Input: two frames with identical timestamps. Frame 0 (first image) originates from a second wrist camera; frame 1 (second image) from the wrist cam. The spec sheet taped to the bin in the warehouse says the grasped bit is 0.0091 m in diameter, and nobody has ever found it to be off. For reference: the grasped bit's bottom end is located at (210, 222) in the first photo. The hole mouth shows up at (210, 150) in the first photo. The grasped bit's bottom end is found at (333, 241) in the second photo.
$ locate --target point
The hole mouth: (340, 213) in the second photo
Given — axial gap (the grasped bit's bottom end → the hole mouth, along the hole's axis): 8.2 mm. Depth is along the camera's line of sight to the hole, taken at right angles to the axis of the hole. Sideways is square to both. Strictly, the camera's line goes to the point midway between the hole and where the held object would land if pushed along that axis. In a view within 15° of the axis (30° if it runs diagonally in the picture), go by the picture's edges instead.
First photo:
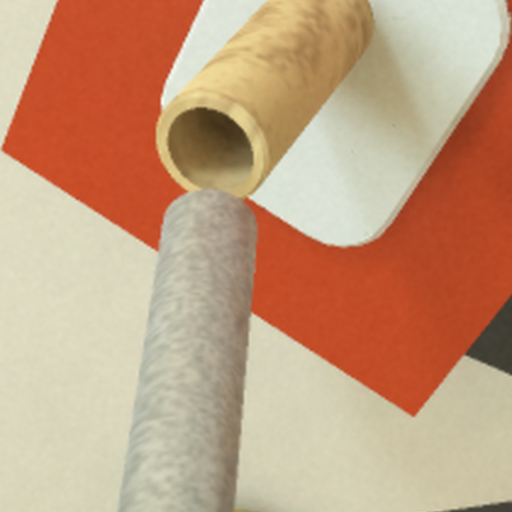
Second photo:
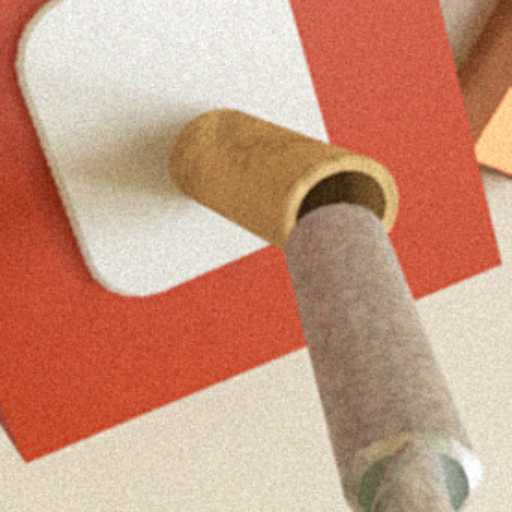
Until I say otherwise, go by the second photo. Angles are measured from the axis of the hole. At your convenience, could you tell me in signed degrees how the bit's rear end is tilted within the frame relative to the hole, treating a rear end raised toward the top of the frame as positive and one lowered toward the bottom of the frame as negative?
-17°

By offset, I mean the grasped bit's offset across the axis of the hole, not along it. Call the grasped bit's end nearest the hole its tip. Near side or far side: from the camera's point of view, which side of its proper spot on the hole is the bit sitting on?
Near side

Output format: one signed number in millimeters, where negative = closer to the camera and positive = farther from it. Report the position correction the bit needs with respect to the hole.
3.6

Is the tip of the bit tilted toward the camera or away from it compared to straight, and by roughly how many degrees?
Away from the camera, 11°

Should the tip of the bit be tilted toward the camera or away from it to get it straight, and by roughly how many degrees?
Toward the camera, 11°

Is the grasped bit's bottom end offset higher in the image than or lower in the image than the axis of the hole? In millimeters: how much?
lower, 2.8 mm

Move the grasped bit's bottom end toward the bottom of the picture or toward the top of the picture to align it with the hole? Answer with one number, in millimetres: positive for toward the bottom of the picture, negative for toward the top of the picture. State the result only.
-2.8
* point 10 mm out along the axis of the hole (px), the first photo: (168, 198)
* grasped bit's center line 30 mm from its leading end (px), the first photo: (183, 446)
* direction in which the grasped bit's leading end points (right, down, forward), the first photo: [0.09, -0.69, 0.71]
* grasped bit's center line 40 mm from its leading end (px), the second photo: (403, 459)
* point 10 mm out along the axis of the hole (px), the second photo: (389, 236)
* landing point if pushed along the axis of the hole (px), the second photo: (296, 223)
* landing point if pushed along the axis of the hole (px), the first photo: (242, 181)
